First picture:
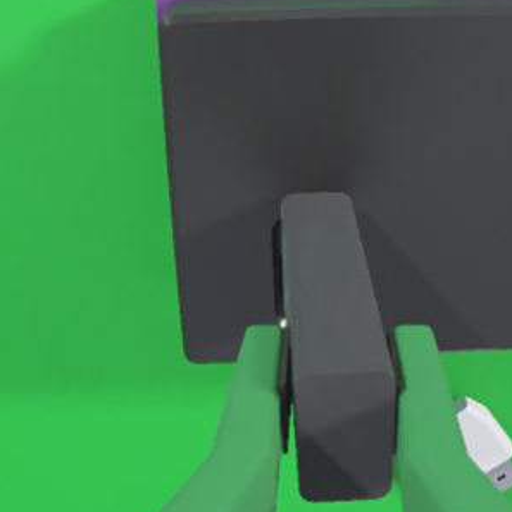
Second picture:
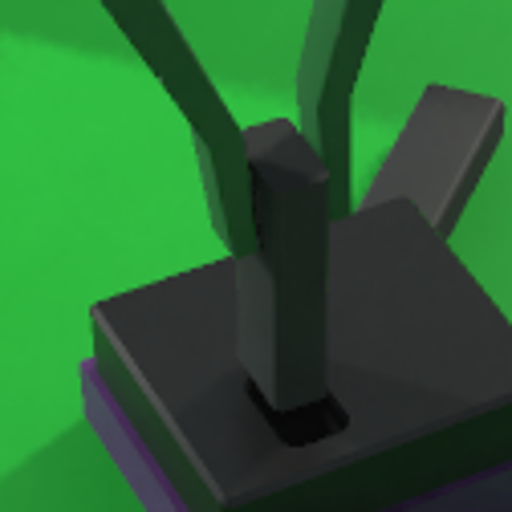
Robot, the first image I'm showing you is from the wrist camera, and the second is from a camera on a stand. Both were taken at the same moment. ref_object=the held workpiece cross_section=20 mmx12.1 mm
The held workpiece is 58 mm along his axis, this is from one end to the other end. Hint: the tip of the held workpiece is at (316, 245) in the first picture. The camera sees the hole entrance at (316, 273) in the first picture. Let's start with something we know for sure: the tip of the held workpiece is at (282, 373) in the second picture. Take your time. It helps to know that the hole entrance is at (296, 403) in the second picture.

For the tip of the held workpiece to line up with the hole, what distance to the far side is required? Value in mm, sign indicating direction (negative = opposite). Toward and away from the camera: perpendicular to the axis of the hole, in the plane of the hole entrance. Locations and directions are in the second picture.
-6.1

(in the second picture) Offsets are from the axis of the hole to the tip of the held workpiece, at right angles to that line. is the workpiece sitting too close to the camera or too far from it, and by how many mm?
too far from the camera, 6.1 mm

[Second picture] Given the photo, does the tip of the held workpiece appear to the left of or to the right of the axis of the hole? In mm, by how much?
2.7 mm left

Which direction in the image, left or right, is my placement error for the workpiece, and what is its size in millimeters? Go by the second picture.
Left, 2.7 mm

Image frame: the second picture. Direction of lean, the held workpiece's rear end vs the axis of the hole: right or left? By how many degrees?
1° right

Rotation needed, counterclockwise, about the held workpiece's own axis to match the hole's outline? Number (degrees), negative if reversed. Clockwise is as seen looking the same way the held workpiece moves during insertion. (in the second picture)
1
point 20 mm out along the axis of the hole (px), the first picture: (321, 325)
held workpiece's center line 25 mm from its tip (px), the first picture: (326, 313)
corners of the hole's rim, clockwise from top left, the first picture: (276, 220), (352, 217), (353, 323), (281, 326)
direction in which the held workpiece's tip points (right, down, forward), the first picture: [-0.08, -0.41, 0.91]
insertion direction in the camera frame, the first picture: [-0.06, -0.39, 0.92]
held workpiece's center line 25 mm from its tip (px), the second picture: (281, 283)
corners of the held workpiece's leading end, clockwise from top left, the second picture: (234, 351), (287, 333), (330, 395), (276, 414)
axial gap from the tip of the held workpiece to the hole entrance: 2.7 mm
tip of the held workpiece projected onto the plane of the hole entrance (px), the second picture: (282, 382)
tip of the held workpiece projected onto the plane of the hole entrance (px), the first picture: (315, 239)
